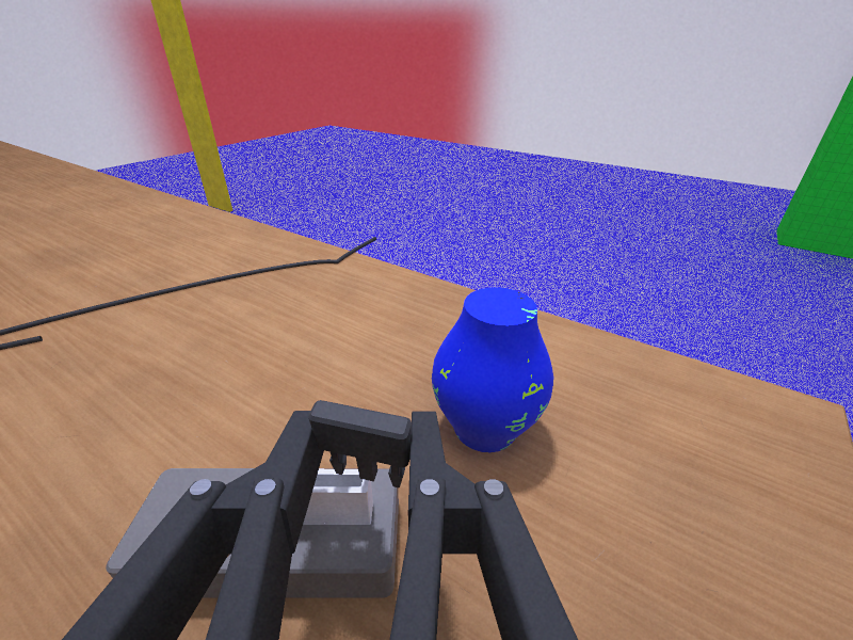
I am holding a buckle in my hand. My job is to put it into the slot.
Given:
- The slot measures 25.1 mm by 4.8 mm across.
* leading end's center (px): x=369, y=475
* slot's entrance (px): x=324, y=480
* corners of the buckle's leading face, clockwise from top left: x=339, y=462, x=402, y=476, x=399, y=488, x=335, y=473
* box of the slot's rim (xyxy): [285, 474, 363, 486]
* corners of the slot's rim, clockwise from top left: x=289, y=474, x=363, y=474, x=361, y=486, x=285, y=486
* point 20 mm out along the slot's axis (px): x=317, y=440
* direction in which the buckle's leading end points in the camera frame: [-0.02, 0.72, 0.69]
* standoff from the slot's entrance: 4 mm
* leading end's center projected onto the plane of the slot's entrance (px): x=369, y=481
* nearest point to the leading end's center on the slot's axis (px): x=323, y=473
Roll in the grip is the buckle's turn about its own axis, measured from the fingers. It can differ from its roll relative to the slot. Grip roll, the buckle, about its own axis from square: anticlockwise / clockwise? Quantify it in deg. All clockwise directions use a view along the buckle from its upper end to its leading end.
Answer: clockwise, 12.7 degrees
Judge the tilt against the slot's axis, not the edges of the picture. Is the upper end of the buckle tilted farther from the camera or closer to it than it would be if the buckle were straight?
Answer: closer
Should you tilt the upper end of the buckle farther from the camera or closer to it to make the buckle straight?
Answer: farther
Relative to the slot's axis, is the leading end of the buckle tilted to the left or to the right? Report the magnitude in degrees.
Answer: right, 2.5 degrees
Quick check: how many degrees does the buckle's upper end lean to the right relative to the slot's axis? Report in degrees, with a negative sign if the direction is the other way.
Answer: -2.5
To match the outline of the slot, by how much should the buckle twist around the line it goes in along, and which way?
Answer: Anticlockwise, 12.6°.
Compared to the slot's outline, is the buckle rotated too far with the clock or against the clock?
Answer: with
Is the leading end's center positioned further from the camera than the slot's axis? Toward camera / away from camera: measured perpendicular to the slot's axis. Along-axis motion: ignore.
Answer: no
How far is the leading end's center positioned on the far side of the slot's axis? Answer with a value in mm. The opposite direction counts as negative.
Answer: -5
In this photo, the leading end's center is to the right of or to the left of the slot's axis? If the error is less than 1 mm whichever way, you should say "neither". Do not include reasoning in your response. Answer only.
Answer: right
